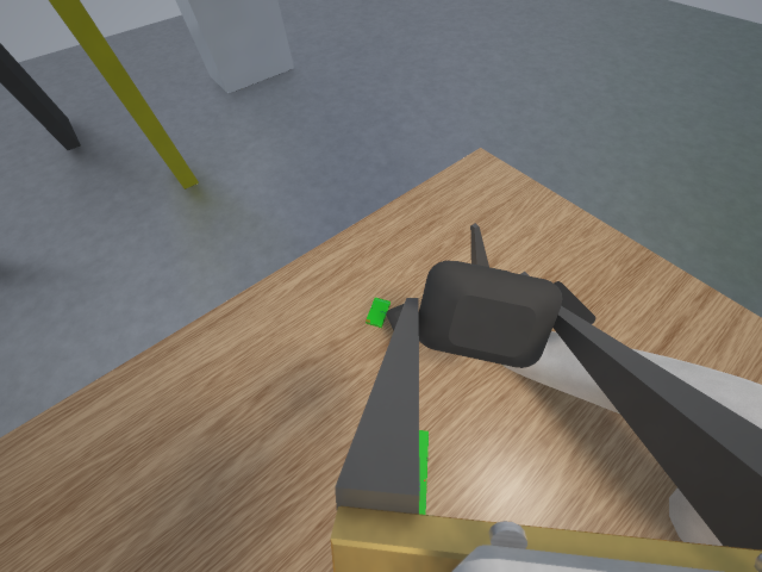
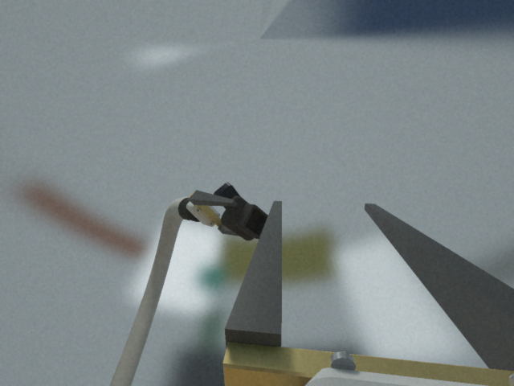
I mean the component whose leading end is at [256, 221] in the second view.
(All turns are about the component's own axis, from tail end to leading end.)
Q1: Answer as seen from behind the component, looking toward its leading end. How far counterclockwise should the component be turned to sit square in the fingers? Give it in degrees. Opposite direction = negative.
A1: 11
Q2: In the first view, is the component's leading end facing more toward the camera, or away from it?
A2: Away
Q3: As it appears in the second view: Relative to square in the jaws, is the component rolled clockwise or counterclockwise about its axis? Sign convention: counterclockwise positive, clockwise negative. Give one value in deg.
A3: 11
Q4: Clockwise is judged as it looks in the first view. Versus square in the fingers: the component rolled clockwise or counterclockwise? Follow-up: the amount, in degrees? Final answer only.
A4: Clockwise, 11°
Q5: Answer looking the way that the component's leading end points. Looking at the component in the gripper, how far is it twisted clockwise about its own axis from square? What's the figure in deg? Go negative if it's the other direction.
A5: 11
